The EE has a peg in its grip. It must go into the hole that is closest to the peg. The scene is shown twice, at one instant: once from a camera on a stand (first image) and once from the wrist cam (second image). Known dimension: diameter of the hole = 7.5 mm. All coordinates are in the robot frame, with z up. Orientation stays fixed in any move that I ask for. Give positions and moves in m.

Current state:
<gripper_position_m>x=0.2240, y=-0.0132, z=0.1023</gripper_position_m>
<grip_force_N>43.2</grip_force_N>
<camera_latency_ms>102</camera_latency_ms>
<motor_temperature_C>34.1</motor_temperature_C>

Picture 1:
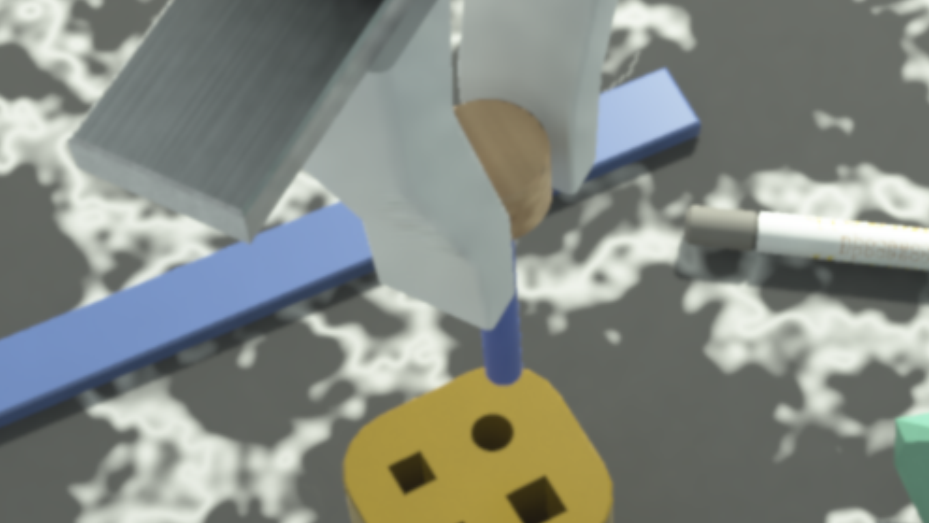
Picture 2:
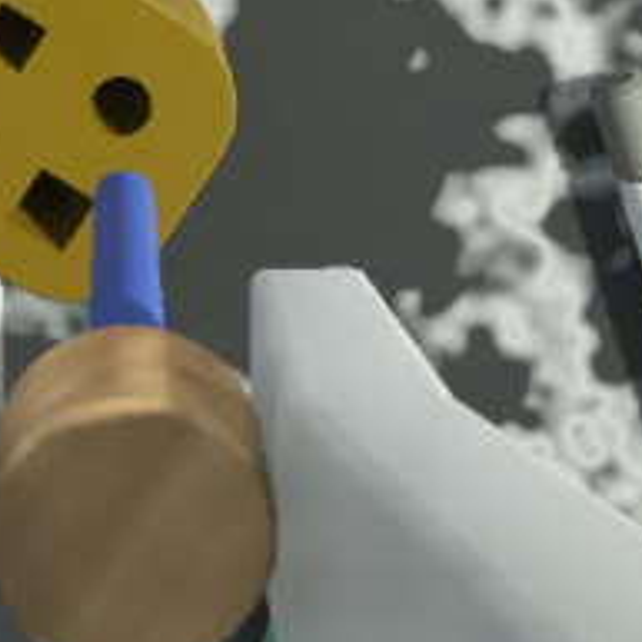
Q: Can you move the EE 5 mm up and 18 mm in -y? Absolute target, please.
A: x=0.2240, y=-0.0312, z=0.1073
